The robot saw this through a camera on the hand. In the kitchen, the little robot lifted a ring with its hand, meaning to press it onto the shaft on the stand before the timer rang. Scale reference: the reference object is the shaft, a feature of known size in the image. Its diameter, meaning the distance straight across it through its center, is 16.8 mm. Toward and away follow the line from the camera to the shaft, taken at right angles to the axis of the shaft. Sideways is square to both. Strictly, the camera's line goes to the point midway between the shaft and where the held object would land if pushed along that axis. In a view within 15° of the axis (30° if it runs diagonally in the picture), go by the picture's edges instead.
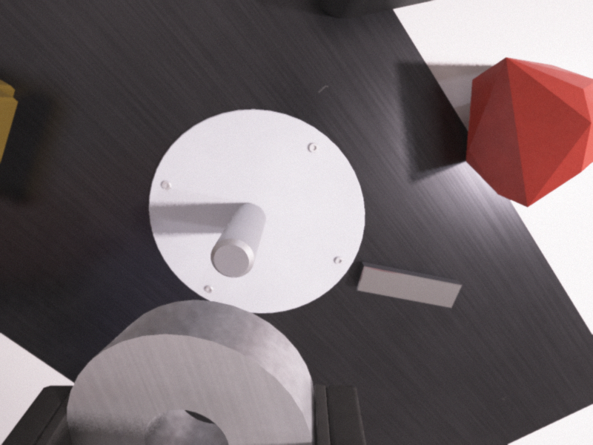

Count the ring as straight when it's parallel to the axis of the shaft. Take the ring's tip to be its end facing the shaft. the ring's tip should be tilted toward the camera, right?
yes
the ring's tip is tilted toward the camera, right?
no
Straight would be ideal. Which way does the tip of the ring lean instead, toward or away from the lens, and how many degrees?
Away from the lens, 4.0°
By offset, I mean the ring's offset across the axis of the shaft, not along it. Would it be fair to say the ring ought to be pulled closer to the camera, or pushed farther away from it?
pulled
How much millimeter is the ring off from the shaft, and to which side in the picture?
7.8 mm to the right
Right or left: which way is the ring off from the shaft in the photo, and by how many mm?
Right, 7.8 mm
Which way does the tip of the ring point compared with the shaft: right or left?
Right
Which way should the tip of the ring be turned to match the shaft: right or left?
Left
